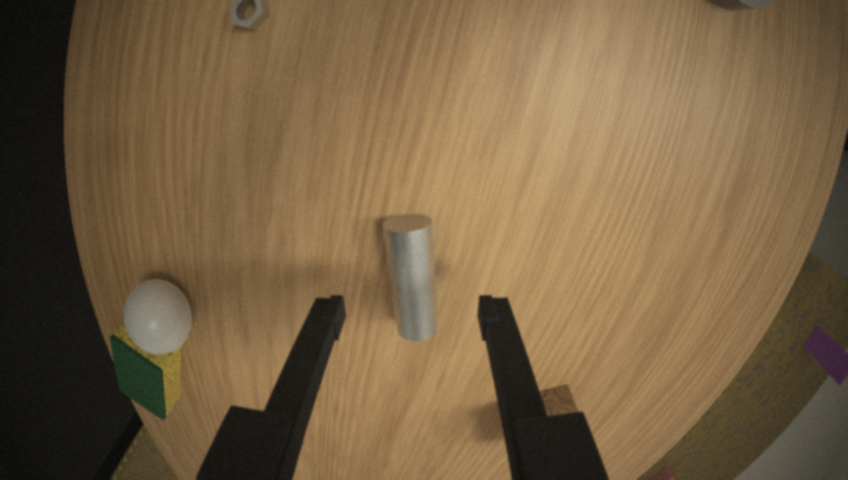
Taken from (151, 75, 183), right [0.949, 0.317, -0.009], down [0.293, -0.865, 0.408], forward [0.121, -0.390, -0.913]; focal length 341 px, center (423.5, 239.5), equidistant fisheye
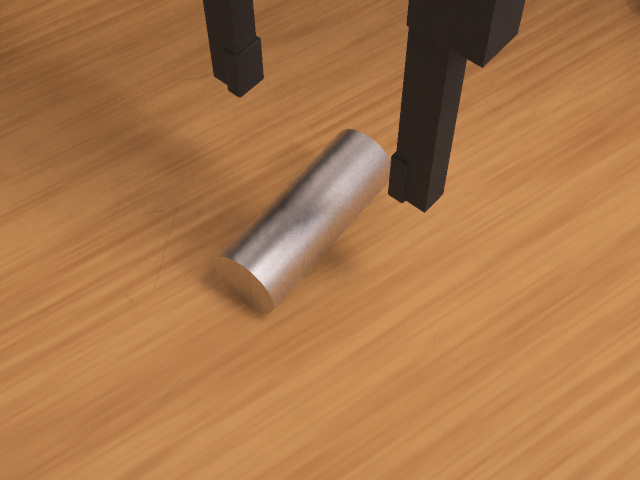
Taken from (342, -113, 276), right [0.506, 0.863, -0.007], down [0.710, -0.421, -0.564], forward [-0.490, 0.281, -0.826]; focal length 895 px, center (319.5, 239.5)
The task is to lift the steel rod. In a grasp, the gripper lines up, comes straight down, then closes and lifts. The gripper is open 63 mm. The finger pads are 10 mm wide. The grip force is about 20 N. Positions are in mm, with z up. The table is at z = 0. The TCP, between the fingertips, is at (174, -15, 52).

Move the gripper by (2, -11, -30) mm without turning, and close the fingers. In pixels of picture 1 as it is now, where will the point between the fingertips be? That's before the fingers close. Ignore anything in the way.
(411, 292)

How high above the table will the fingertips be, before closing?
22 mm

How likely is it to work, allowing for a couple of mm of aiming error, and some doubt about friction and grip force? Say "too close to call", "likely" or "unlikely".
unlikely

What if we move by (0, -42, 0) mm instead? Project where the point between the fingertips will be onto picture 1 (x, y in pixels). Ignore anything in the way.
(387, 365)

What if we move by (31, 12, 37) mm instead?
(495, 357)

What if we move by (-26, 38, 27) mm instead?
(368, 244)

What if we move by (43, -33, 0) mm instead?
(467, 371)

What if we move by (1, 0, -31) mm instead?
(415, 274)

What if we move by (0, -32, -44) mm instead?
(398, 305)

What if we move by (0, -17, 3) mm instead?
(400, 335)
